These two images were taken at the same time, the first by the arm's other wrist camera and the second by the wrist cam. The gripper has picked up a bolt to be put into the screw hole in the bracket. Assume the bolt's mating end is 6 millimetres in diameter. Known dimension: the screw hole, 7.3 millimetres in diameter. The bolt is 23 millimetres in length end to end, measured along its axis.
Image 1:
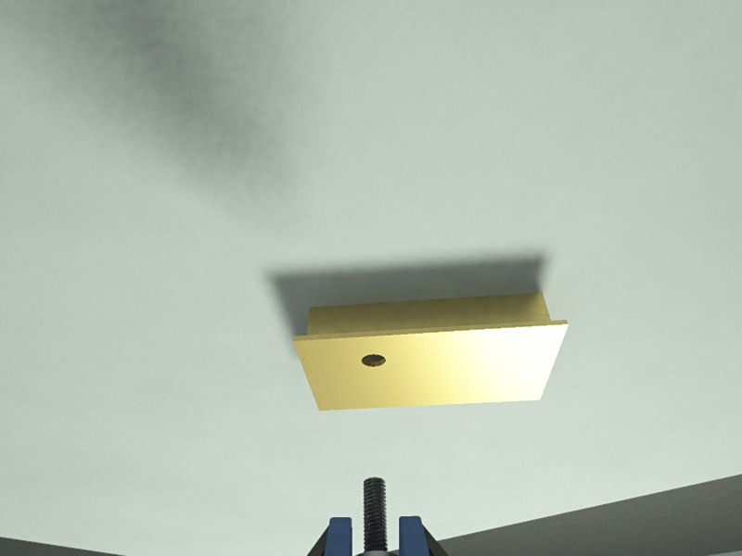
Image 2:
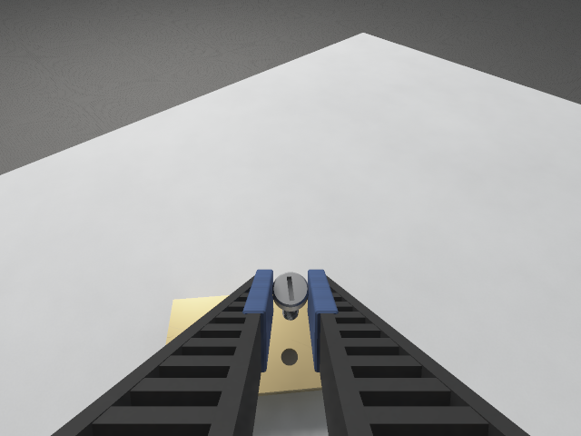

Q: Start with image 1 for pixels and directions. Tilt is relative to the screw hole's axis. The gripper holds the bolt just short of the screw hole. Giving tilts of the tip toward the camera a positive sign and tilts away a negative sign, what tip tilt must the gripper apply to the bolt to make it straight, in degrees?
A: +8°

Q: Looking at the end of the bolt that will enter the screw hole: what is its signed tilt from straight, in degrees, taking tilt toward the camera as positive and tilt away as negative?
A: -8°

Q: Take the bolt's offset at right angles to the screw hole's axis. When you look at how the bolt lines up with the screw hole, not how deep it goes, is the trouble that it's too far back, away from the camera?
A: Yes
